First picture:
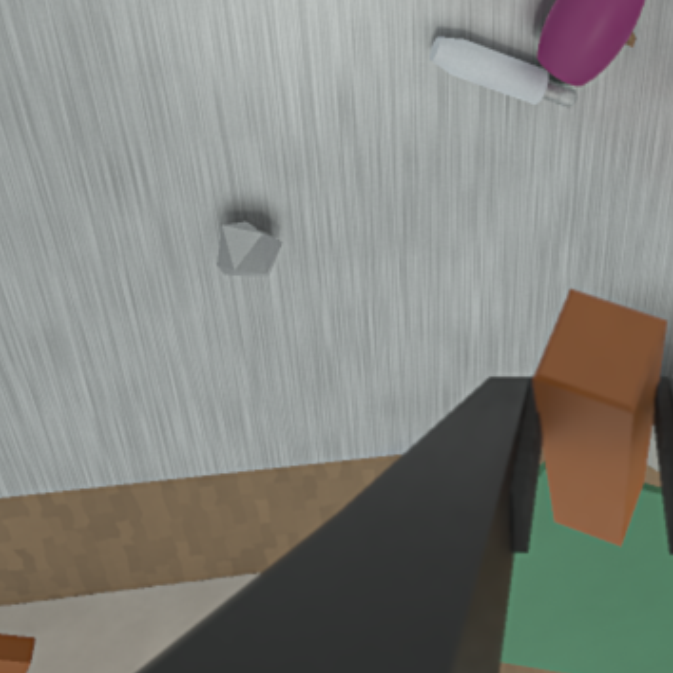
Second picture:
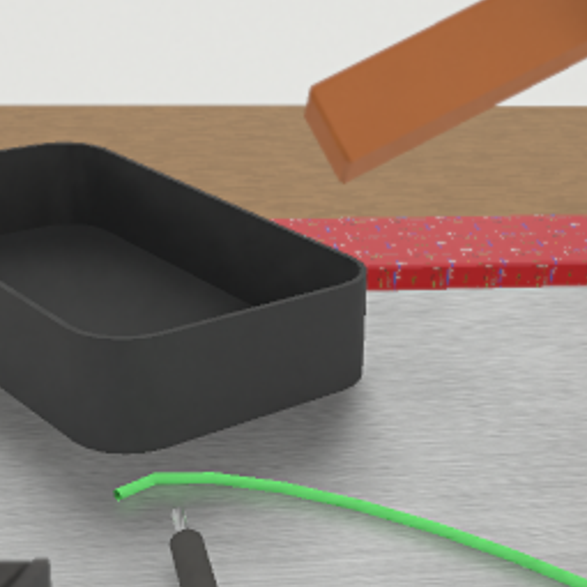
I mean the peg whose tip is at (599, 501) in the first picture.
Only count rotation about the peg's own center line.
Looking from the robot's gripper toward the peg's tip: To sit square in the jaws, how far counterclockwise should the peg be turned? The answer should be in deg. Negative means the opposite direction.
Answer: +20

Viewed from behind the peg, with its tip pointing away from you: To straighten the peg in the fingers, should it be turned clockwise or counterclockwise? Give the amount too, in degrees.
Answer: counterclockwise, 20 degrees

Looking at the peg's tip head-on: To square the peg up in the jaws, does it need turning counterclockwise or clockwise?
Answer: clockwise

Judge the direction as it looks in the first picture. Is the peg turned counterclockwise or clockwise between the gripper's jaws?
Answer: clockwise

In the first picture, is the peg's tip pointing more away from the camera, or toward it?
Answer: away
